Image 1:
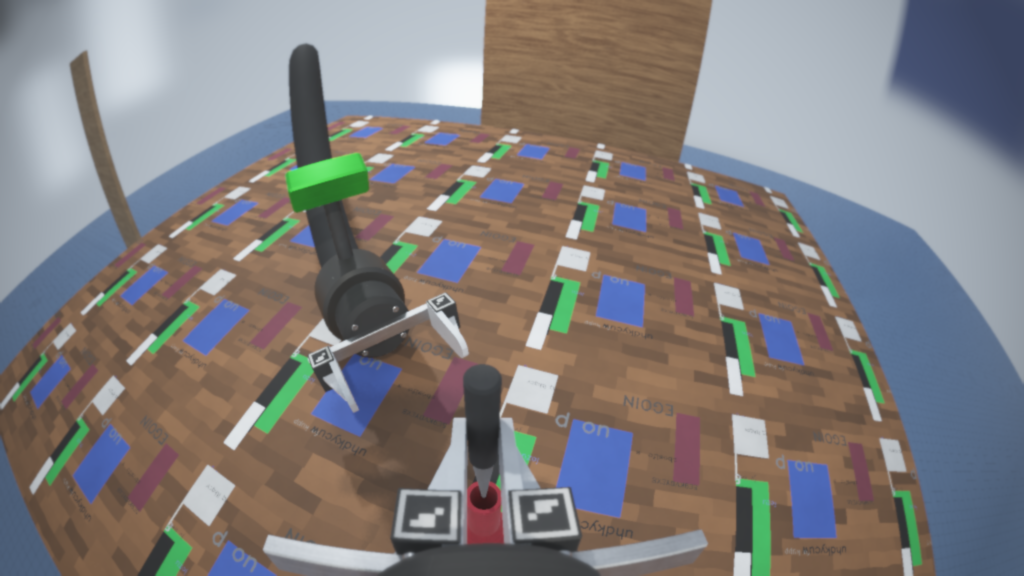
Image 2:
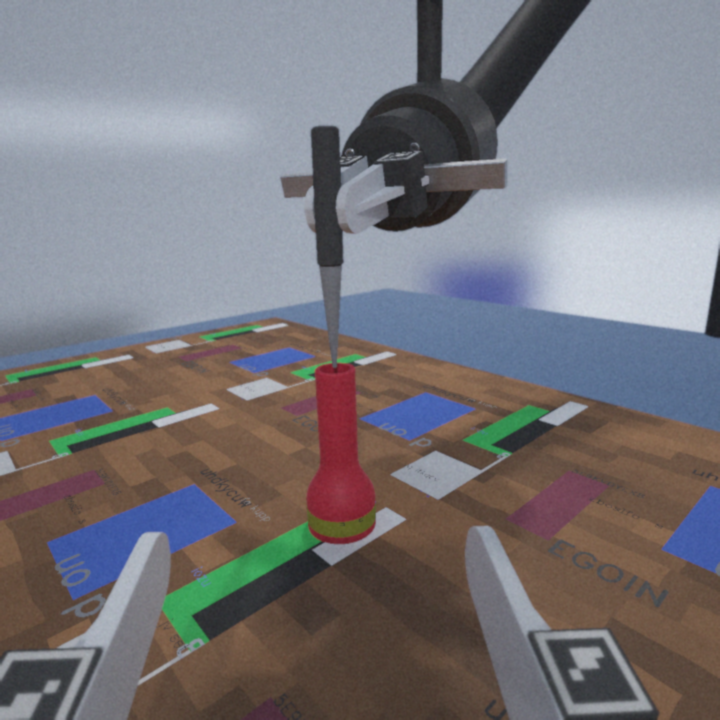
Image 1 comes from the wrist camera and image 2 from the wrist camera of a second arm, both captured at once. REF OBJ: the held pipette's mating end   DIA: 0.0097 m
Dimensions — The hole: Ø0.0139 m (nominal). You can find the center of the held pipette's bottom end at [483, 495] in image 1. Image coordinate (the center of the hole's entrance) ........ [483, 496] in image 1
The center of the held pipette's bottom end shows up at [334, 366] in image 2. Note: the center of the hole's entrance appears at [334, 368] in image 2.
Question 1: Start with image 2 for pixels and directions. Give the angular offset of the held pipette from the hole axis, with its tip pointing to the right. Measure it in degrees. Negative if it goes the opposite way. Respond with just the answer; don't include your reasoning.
0
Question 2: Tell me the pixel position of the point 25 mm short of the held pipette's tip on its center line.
[332, 311]
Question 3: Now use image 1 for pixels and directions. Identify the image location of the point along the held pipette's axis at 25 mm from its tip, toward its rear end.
[483, 476]
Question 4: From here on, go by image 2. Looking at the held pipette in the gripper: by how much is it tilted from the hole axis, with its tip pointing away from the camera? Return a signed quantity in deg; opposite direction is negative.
0
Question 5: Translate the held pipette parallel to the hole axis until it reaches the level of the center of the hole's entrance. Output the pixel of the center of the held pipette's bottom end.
[334, 368]
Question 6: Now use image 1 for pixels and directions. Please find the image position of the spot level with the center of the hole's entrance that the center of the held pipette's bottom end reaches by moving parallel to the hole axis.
[483, 496]
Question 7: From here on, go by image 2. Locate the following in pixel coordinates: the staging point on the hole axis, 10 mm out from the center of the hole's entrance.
[333, 347]
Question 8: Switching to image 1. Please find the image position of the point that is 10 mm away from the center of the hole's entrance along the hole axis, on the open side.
[483, 489]
